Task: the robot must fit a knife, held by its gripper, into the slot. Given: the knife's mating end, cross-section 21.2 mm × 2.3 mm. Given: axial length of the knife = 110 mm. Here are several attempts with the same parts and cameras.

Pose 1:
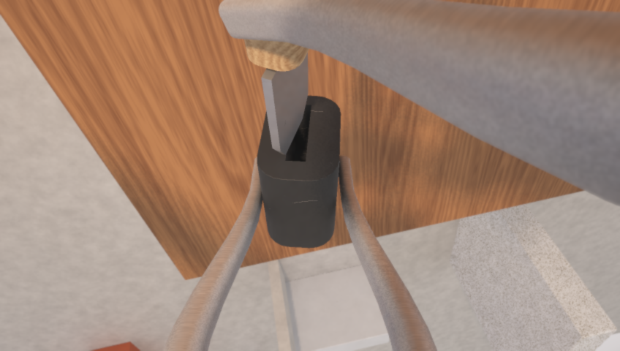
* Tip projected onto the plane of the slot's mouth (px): x=292, y=141
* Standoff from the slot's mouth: 2.3 mm

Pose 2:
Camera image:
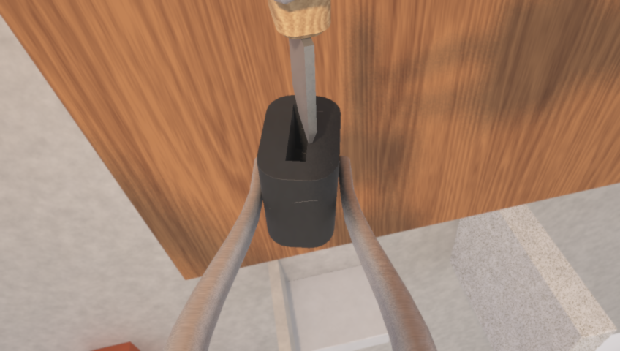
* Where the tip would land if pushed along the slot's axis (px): x=305, y=131
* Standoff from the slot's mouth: 2.0 mm

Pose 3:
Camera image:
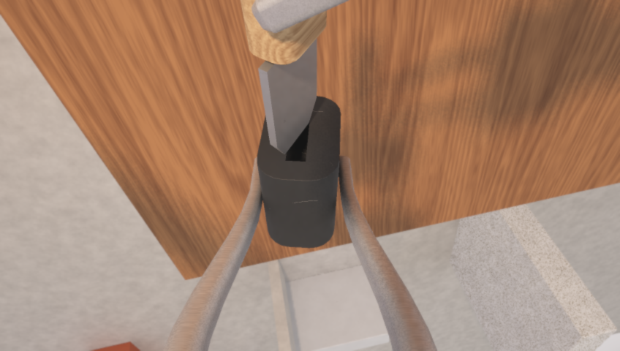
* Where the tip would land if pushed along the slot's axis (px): x=295, y=139
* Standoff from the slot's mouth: 1.0 mm

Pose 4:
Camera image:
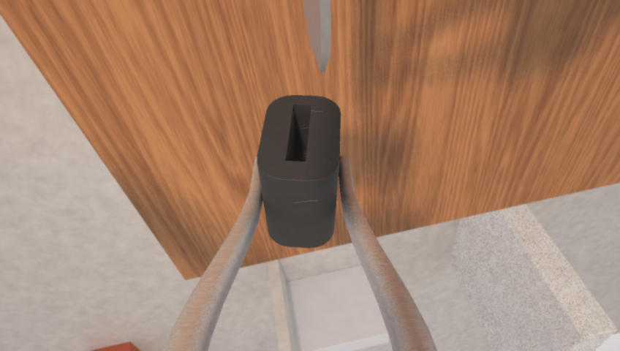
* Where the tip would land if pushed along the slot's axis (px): x=316, y=125
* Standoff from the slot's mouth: 24.2 mm

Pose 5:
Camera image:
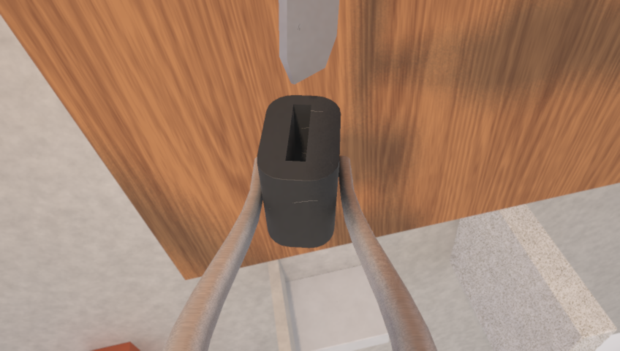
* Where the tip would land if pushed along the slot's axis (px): x=309, y=130
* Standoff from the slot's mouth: 20.0 mm

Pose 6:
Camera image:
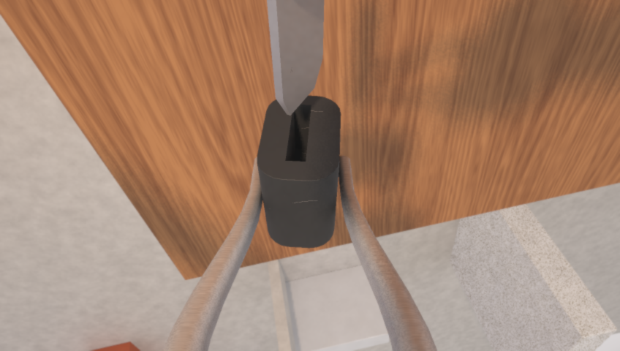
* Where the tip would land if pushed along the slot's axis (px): x=301, y=131
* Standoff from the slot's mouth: 11.8 mm

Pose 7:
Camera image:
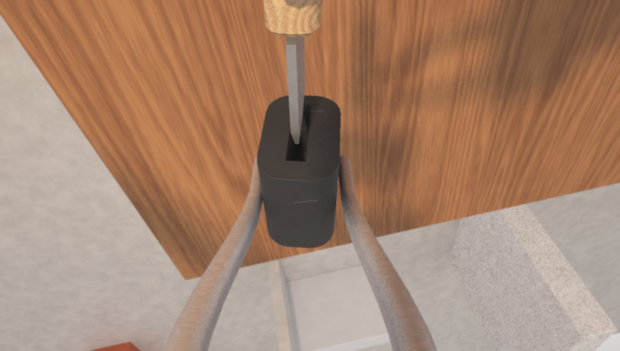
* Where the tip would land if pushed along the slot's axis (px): x=299, y=131
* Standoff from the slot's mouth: 1.4 mm

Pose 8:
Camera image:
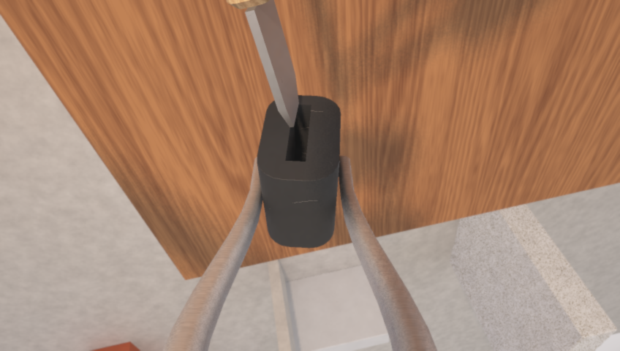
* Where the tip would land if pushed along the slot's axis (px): x=295, y=124
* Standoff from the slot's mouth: 3.9 mm
